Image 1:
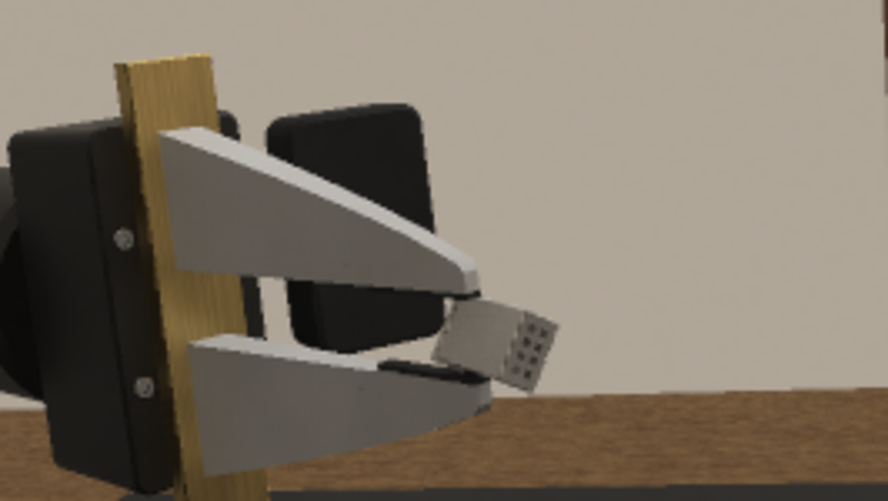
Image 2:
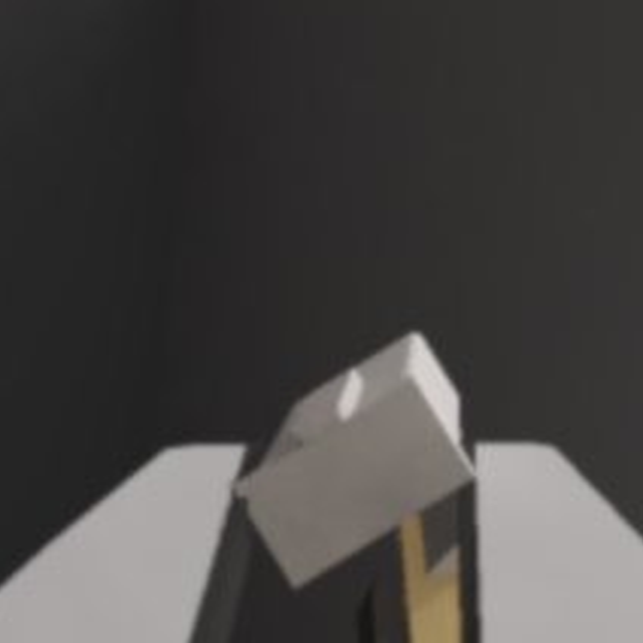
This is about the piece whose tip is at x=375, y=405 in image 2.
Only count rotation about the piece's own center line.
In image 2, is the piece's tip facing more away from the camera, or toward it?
away
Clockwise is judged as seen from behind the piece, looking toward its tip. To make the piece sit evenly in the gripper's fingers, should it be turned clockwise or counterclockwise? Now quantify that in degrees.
clockwise, 31°
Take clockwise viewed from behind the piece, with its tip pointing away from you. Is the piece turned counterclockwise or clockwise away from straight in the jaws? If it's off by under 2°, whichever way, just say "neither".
counterclockwise
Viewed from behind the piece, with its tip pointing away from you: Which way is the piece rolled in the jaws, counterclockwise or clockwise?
counterclockwise
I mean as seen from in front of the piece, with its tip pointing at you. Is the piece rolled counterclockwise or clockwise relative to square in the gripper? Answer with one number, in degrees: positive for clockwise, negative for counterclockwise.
+31
